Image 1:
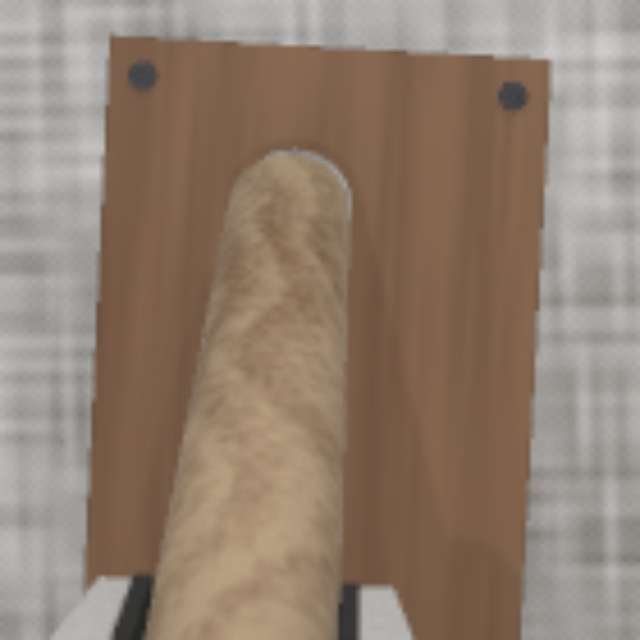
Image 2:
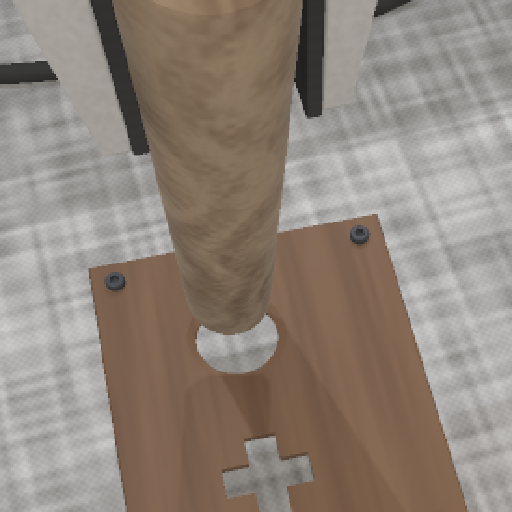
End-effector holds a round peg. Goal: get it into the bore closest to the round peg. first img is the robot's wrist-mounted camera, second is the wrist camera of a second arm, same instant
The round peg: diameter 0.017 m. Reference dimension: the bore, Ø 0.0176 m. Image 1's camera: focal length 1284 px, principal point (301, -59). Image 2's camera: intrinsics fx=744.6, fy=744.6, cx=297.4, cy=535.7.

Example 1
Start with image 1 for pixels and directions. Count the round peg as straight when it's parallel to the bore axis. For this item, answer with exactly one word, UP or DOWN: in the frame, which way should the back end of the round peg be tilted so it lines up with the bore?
UP

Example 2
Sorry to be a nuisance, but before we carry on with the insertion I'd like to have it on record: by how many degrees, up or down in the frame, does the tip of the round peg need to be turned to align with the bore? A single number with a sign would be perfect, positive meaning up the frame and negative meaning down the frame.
-19°

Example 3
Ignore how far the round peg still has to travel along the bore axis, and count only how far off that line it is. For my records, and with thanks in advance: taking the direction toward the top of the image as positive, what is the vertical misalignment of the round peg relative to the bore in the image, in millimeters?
+2.7 mm

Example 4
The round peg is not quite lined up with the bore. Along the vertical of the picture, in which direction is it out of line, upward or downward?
Upward

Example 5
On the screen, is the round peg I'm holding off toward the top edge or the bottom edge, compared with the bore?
top
